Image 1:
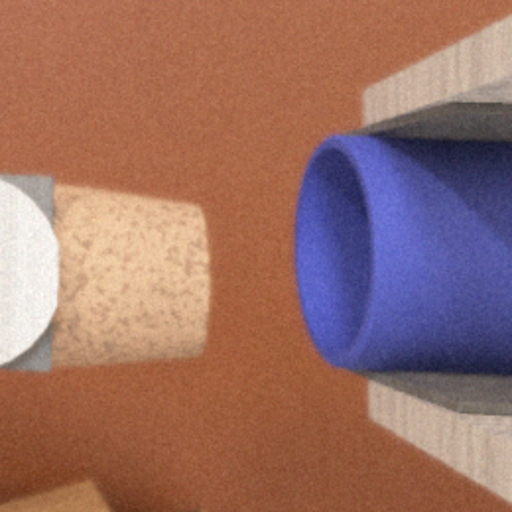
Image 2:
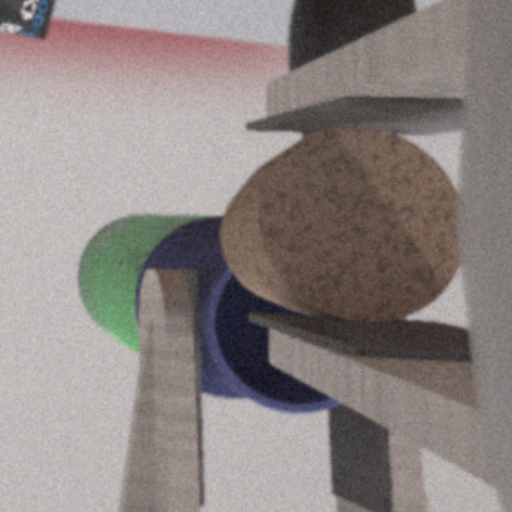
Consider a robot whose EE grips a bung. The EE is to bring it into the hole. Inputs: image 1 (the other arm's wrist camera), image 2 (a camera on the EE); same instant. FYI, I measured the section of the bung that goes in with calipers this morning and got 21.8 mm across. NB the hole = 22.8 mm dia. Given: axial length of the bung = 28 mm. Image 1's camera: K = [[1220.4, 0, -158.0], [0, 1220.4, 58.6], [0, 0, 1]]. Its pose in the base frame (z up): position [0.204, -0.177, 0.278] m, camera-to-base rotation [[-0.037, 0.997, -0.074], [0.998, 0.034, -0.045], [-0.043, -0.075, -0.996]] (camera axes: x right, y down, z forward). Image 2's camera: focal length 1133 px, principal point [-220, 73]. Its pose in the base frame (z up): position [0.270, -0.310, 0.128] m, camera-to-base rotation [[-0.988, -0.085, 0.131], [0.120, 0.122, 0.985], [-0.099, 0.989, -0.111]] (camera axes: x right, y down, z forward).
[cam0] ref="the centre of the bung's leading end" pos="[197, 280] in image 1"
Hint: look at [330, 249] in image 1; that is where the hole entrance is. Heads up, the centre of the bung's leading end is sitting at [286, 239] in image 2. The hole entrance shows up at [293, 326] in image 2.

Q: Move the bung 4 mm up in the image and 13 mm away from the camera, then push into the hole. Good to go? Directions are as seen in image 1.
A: Not yet. That move goes the wrong way. Tilt the bung's tail end 6° towards the camera, pivoting on its leading end. Move the bung 4 mm up in the image and 13 mm towards the camera. Then push it straight in.
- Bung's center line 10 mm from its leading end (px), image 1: [113, 276]
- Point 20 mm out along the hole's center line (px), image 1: [149, 242]
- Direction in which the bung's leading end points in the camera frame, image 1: [0.99, 0.02, -0.14]
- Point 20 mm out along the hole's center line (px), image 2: [343, 341]
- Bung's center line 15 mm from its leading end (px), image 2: [323, 230]
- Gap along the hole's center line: 11 mm
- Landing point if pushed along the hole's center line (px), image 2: [262, 237]
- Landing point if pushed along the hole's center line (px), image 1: [292, 284]

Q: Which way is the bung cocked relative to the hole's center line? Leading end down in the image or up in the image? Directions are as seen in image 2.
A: Down

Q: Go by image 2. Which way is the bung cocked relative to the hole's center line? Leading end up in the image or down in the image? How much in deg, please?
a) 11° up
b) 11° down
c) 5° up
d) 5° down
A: d
